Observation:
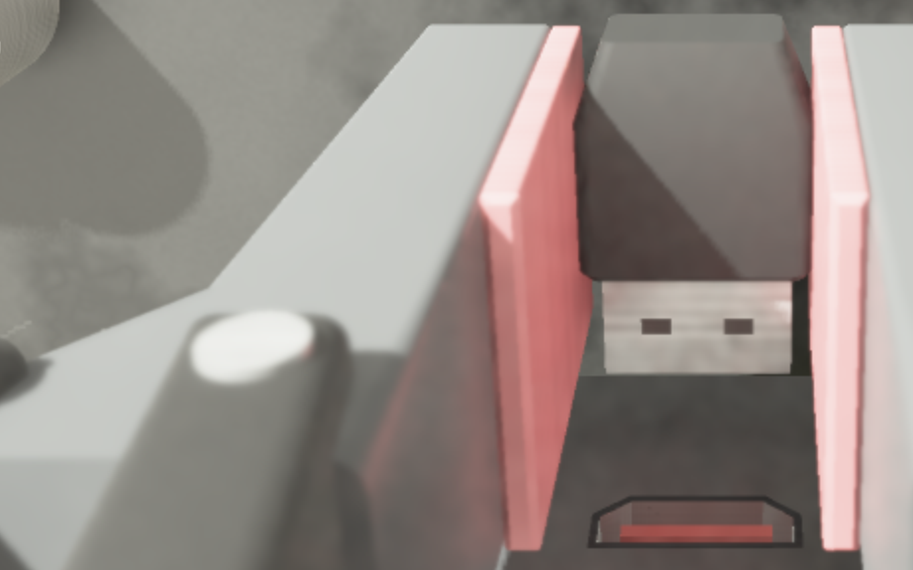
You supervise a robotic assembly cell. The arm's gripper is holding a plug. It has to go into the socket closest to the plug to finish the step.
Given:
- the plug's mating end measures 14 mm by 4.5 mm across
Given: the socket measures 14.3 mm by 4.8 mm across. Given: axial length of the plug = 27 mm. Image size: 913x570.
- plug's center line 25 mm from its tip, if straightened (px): [699, 54]
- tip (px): [699, 360]
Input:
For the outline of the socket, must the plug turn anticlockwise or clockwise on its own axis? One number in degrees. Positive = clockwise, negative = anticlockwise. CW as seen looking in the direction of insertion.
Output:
-1
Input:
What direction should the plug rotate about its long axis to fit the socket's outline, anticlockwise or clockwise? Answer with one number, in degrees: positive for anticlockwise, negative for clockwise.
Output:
1
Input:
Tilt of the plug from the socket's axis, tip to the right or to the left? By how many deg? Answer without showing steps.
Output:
right, 1°
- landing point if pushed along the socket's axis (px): [699, 456]
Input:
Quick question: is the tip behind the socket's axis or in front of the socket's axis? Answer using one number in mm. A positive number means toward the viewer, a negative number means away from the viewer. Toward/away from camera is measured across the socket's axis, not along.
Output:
-8.2
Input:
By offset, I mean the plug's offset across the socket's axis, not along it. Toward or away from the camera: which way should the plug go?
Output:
Toward the camera
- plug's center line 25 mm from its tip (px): [694, 55]
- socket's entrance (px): [696, 521]
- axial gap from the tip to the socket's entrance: 8.7 mm
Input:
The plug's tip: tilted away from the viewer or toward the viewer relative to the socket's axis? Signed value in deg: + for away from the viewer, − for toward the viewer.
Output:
0
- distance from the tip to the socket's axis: 8.2 mm
